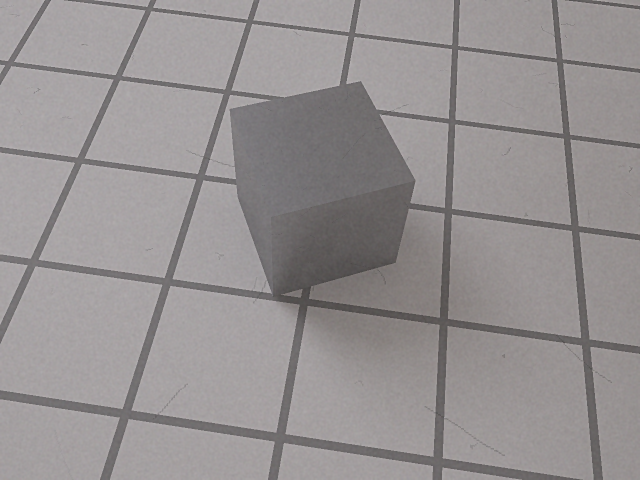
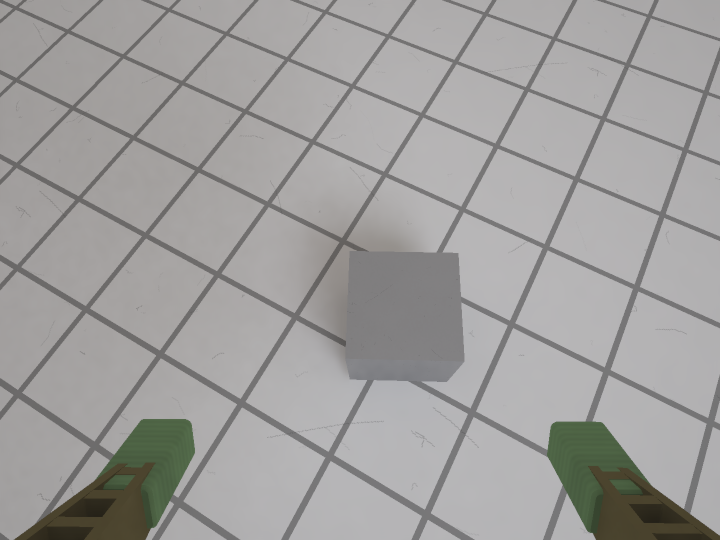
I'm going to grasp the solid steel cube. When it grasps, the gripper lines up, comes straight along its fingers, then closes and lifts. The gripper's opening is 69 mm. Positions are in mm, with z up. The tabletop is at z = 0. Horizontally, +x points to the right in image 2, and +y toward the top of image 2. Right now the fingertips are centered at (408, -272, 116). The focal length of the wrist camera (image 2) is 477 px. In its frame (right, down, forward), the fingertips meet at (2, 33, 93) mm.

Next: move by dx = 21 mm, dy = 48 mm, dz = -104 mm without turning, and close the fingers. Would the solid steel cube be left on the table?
No
